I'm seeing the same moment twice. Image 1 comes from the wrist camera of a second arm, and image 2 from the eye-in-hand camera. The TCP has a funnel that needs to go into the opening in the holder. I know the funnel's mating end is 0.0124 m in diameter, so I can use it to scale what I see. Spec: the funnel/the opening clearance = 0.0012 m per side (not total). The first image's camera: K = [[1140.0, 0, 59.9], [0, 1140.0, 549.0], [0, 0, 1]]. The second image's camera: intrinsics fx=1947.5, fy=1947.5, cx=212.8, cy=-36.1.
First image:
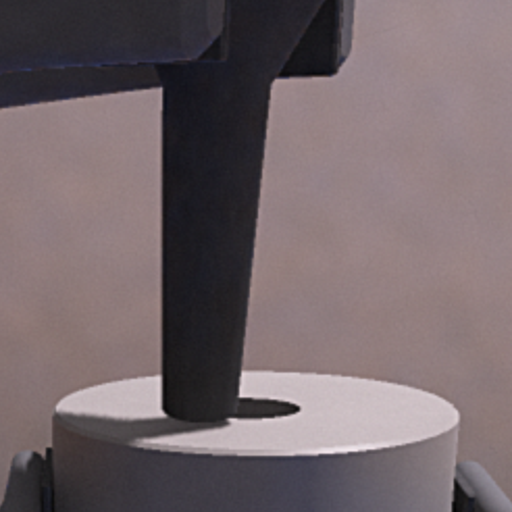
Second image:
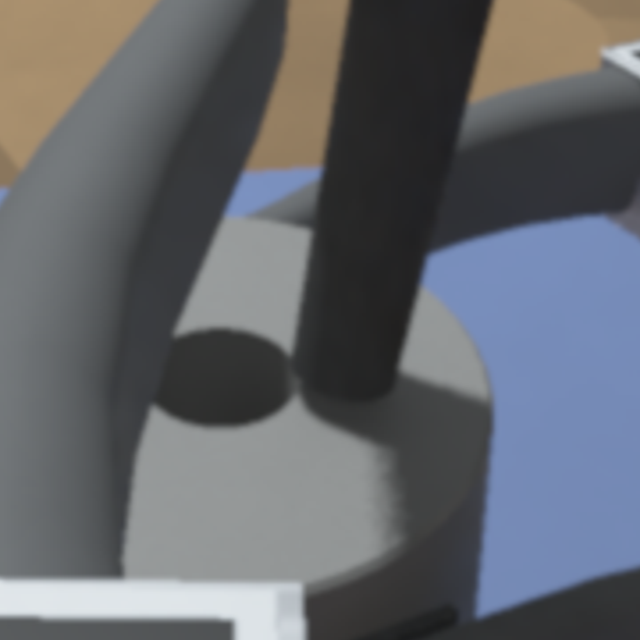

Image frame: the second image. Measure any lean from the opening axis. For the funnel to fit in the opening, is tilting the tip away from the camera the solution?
Yes

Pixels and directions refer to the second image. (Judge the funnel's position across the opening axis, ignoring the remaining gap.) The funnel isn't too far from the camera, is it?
No, it isn't.

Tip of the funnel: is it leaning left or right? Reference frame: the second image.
Left.

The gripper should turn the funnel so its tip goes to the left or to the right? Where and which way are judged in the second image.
So the tip goes to the right.

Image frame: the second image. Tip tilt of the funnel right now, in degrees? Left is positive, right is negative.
+8.3°

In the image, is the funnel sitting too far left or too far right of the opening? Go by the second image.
Right

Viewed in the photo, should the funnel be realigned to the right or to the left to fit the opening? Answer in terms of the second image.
Left

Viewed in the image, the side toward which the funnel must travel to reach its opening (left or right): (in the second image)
Left
